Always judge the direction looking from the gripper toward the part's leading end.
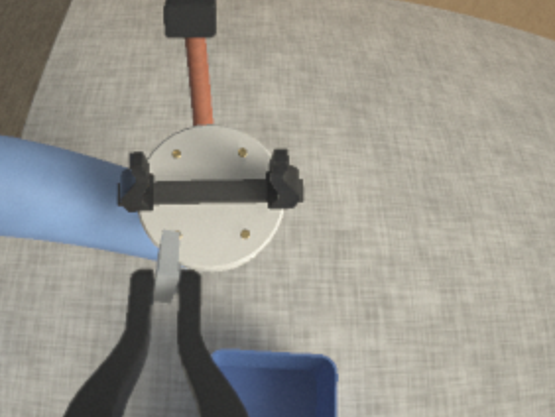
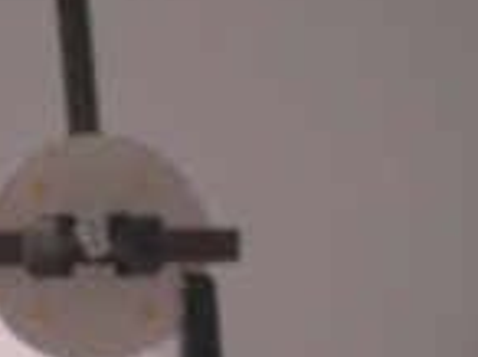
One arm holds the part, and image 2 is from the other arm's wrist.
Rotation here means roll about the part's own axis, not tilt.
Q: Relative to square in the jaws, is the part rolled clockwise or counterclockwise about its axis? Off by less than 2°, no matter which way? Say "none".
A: Clockwise
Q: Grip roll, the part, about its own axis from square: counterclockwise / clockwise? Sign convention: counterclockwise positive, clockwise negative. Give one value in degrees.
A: -12
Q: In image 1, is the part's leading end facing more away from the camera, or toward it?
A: Away
